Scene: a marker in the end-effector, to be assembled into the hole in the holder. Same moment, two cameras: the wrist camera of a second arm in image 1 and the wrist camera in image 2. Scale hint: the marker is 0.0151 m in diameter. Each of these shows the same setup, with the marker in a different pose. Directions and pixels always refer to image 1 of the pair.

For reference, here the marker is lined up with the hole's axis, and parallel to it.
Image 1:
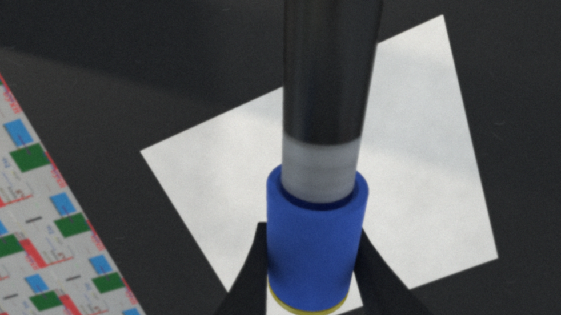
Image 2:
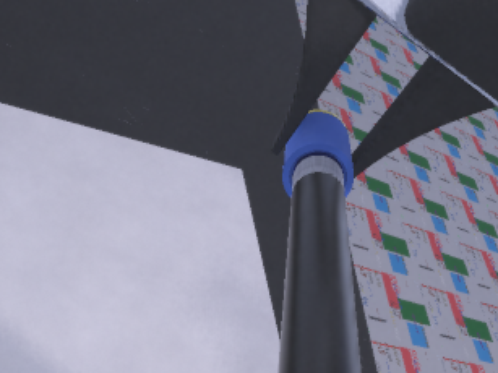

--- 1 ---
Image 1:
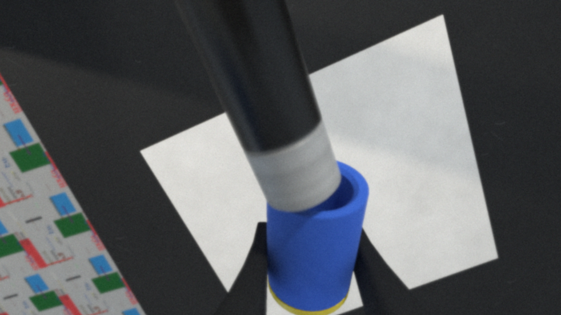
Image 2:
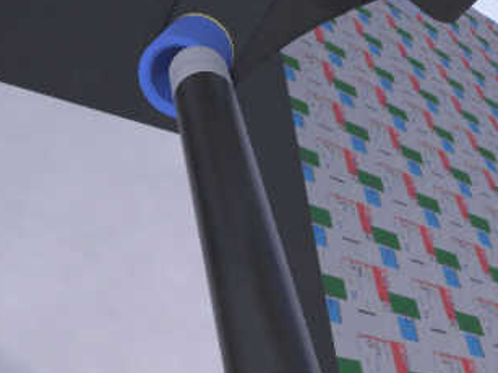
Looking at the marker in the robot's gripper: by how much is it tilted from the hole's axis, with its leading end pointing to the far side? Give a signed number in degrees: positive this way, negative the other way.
-2
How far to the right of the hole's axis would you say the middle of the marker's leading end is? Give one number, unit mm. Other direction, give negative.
-2.5
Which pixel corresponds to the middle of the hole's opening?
(316, 183)
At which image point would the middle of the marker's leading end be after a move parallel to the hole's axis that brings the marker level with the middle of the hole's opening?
(303, 199)
